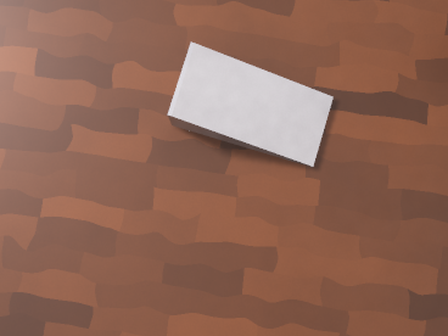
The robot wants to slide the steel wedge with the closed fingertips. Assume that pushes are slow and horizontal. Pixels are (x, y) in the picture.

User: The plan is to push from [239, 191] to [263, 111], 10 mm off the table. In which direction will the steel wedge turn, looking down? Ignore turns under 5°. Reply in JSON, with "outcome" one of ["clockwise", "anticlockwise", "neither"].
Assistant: {"outcome": "anticlockwise"}
